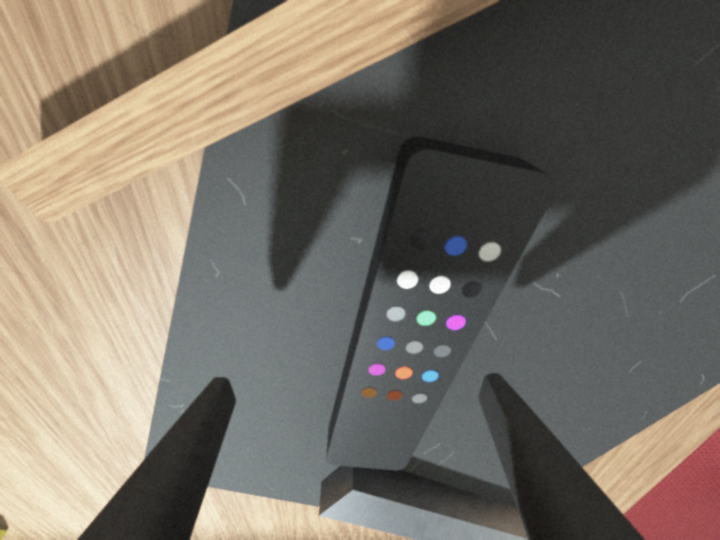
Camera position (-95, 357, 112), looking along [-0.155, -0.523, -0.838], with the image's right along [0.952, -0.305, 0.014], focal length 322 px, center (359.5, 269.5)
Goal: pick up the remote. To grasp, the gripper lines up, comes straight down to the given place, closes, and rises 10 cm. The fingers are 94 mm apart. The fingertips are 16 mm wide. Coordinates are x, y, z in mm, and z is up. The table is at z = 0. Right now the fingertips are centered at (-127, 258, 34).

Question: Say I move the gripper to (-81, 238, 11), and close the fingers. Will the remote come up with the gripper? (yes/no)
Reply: no

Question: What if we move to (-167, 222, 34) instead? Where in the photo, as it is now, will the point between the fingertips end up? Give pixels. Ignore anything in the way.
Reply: (298, 453)

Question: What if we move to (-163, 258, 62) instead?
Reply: (249, 487)

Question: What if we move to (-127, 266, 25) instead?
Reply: (351, 357)
